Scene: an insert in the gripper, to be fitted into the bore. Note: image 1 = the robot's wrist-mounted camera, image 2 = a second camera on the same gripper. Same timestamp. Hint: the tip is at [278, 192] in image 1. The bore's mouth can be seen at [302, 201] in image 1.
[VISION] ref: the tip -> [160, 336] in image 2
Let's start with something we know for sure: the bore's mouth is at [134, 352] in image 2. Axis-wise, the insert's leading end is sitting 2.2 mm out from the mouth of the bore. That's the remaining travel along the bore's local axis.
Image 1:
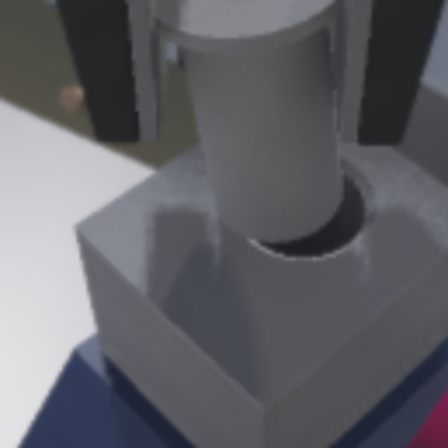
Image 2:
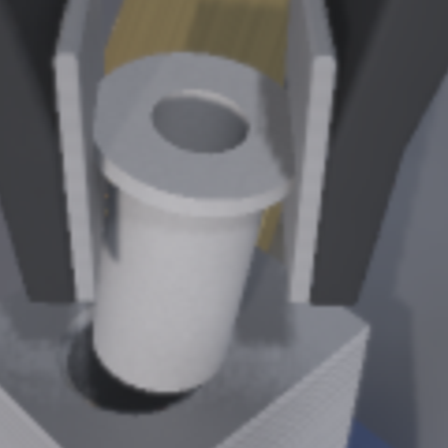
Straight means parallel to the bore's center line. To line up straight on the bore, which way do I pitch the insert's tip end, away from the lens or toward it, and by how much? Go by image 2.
Toward the lens, 3°
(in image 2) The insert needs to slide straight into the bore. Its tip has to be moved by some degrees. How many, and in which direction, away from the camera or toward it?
3 degrees, toward the camera.
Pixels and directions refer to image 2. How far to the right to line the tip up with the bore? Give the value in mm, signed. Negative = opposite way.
-3.0
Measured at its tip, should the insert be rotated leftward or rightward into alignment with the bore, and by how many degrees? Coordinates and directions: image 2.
Rightward, 7°
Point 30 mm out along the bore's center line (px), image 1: [315, 8]
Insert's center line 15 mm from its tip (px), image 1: [264, 99]
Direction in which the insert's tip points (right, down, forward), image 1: [0.12, 0.79, 0.60]
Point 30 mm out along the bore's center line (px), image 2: [124, 145]
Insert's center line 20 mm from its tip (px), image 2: [183, 211]
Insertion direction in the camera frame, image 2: [-0.01, 0.76, 0.65]
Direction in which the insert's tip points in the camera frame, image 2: [-0.14, 0.72, 0.68]
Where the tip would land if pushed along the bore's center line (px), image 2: [161, 349]
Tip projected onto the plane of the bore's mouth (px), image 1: [277, 204]
